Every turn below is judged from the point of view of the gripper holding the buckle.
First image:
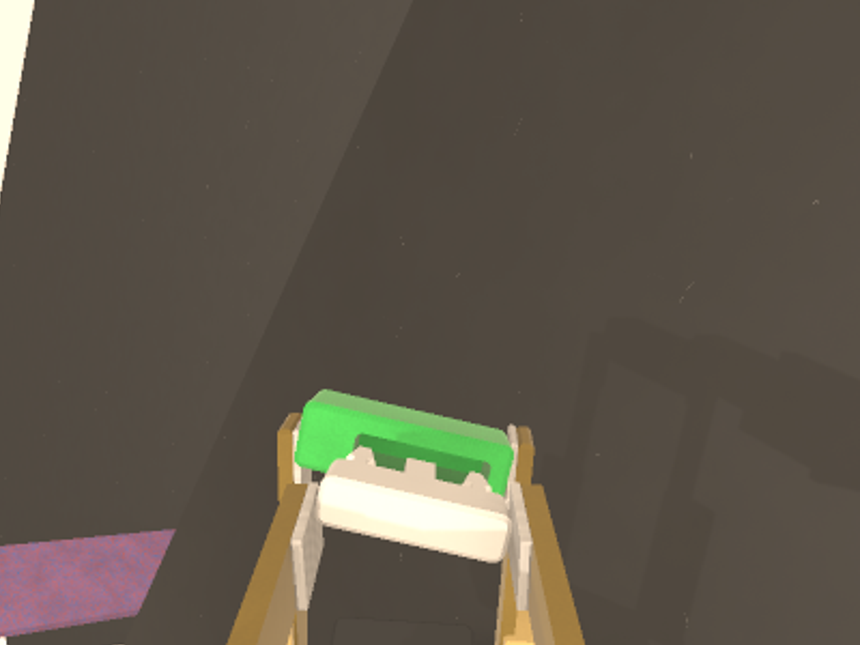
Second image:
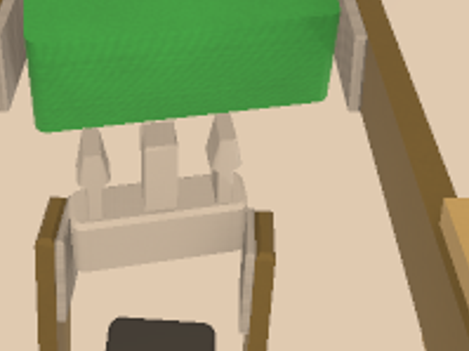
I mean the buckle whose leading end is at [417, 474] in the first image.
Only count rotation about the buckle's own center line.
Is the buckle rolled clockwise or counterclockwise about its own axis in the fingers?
Clockwise
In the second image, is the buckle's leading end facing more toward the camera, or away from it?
Toward
